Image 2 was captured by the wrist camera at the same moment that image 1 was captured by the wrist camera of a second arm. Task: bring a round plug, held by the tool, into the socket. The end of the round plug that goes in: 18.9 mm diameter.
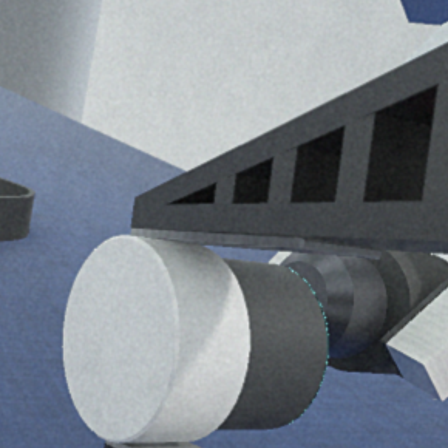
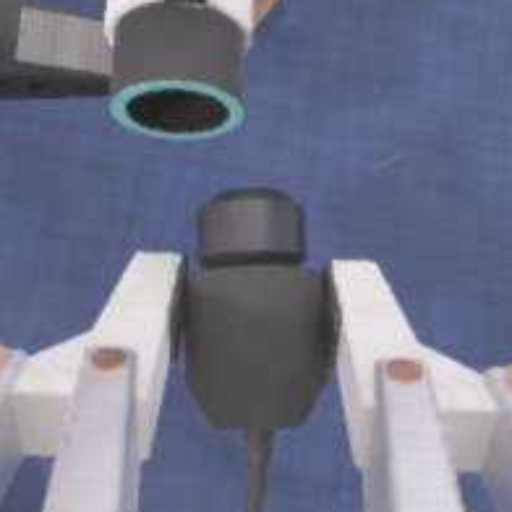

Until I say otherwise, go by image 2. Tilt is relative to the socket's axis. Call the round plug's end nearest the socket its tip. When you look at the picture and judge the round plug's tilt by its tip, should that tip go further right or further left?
The tip should go further right.
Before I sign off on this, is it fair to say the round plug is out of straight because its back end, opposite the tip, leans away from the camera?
Yes
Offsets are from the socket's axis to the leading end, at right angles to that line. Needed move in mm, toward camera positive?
-3.9 mm
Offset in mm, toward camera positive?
3.9 mm
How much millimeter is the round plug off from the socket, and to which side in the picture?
13.2 mm to the right
